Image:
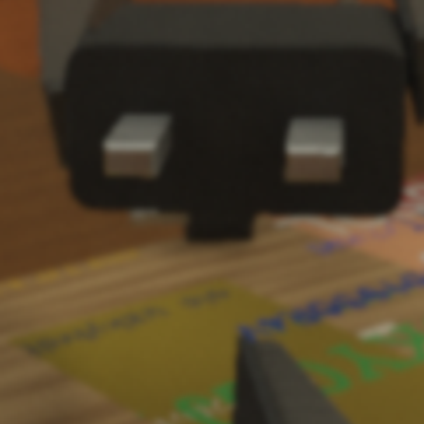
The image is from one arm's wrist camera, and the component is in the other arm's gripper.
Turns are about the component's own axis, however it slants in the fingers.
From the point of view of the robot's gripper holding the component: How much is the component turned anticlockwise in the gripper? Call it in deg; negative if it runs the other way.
+9
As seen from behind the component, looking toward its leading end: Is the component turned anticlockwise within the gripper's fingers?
Yes
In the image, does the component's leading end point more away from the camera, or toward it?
Toward
